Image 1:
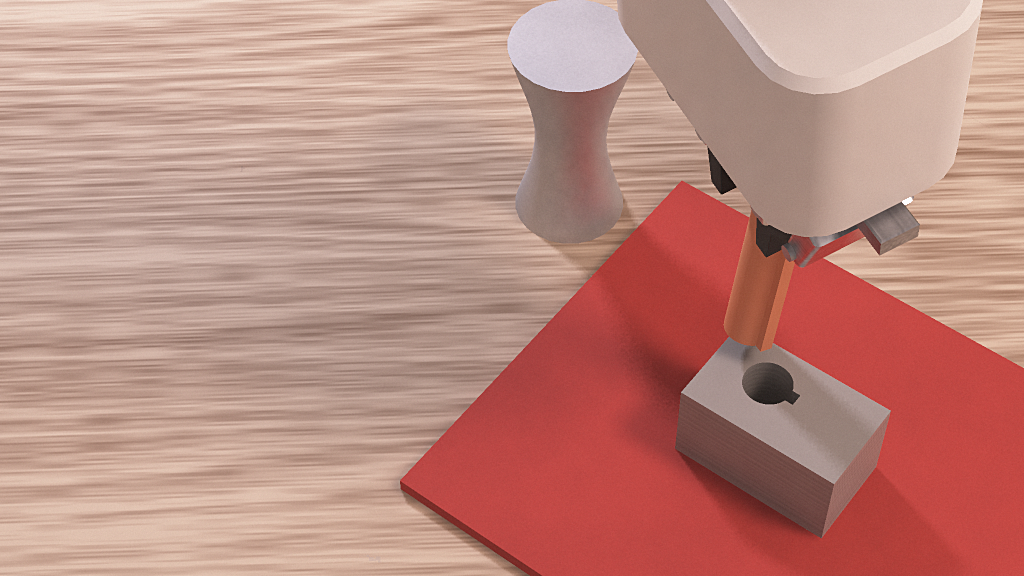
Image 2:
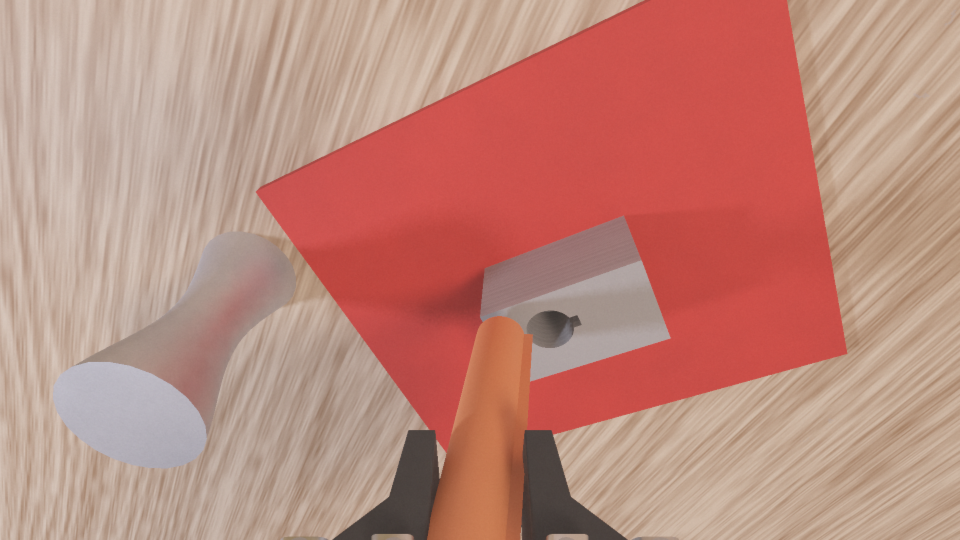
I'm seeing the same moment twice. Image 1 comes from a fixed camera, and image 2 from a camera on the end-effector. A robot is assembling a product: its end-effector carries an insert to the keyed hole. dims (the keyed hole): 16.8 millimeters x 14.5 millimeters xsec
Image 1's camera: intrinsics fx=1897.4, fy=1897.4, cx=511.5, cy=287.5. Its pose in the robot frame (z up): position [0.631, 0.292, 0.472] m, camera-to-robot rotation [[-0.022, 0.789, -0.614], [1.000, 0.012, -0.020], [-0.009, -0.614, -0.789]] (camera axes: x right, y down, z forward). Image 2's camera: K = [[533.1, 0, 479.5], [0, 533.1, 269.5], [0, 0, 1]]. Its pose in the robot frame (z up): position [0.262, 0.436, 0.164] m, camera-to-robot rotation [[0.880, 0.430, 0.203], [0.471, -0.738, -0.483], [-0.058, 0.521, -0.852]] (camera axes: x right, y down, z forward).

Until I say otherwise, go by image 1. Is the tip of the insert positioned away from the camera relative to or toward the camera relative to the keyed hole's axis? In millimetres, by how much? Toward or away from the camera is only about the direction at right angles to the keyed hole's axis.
Away, 13 mm
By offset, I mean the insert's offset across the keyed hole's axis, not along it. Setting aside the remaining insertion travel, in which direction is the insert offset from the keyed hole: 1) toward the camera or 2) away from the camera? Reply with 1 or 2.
2
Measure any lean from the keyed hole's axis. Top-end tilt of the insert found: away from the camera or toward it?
The top end is tilted 8° away from the camera.
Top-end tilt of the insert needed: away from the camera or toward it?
The top end needs tilting 8° toward the camera.
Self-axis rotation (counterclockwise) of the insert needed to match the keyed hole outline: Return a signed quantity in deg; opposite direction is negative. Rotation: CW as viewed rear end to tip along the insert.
26
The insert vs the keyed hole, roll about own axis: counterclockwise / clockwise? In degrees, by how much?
Clockwise, 26°
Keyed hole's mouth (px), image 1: [767, 383]
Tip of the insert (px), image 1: [747, 329]
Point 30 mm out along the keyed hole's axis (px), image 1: [778, 319]
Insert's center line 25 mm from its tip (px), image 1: [764, 267]
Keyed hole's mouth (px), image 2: [550, 329]
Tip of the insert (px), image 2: [500, 335]
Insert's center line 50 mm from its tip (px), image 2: [480, 455]
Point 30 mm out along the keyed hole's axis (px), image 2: [556, 401]
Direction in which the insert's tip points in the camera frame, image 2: [0.12, -0.39, 0.91]
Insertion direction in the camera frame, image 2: [0.06, -0.52, 0.85]
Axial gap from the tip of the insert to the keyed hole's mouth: 6 mm
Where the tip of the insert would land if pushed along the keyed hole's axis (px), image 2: [501, 323]
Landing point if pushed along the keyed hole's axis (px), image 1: [745, 342]
